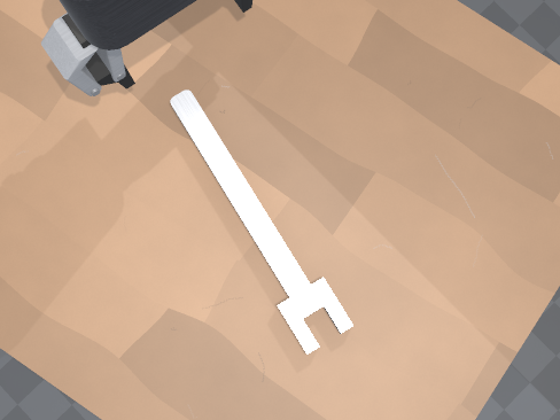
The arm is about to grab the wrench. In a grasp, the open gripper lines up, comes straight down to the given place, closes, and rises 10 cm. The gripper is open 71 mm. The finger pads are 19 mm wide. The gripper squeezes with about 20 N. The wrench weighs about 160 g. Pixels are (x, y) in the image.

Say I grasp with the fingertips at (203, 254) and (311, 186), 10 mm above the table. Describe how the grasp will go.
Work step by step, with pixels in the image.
Way in: clear.
Between the pads: nothing. They close 2 mm short of it.
Answer: The fingers miss it, and close on air.
